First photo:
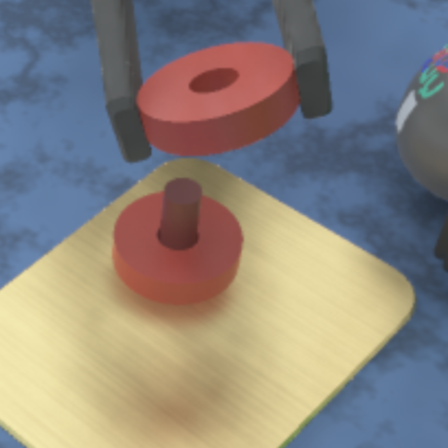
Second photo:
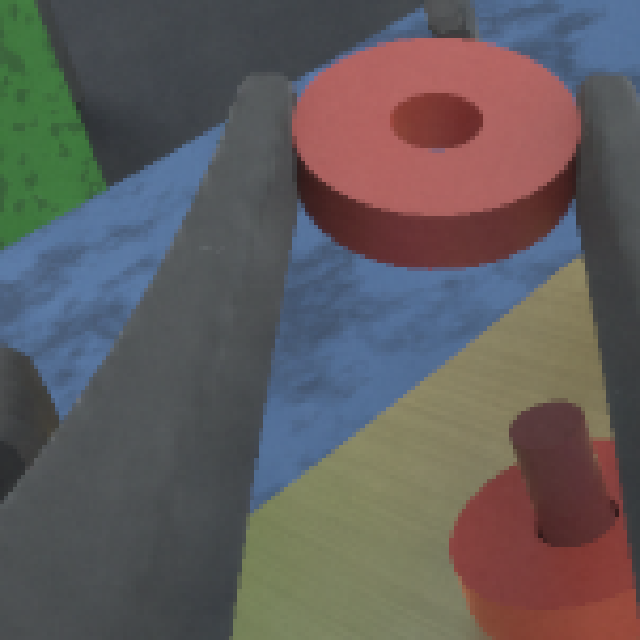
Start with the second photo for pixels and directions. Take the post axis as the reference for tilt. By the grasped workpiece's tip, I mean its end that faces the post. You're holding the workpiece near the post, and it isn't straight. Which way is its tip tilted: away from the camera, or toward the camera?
away
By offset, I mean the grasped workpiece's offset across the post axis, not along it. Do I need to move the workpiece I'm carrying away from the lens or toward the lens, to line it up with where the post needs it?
I need to move it toward the lens.
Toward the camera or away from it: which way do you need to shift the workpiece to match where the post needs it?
Toward
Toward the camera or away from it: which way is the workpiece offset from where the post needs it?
Away
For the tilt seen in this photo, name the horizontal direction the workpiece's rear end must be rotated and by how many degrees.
Left, 13.7°
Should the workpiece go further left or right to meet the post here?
right
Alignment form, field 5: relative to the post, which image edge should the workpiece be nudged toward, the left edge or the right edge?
Right edge
